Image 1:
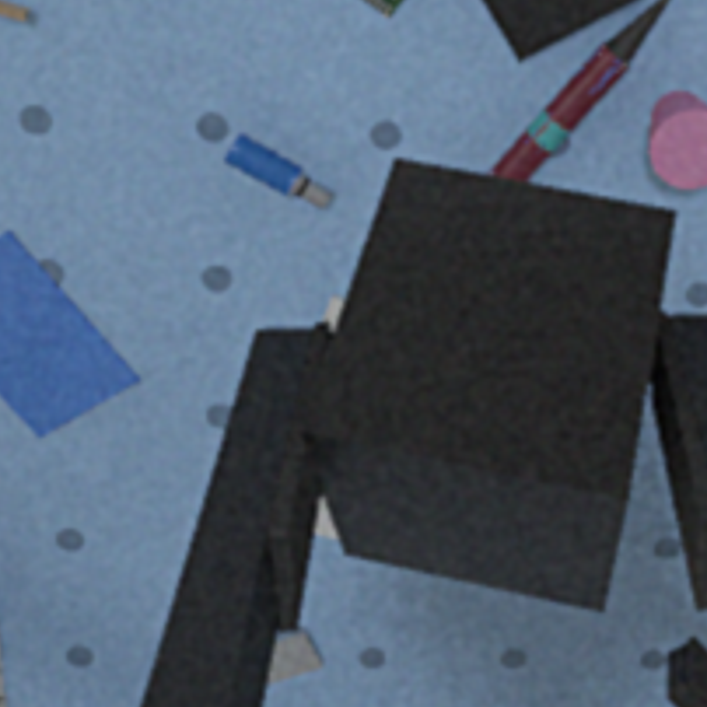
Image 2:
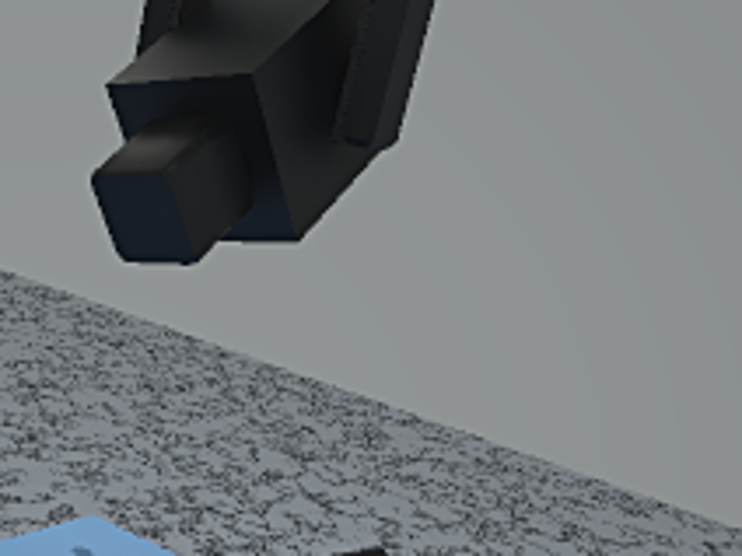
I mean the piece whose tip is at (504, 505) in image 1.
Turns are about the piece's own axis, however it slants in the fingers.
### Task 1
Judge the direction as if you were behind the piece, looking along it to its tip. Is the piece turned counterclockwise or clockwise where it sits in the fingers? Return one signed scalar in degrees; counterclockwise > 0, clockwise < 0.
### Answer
-15
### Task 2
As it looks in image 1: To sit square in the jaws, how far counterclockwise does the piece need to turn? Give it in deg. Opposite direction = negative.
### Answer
15
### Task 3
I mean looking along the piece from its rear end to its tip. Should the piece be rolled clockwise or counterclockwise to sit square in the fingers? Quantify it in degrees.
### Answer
15° counterclockwise
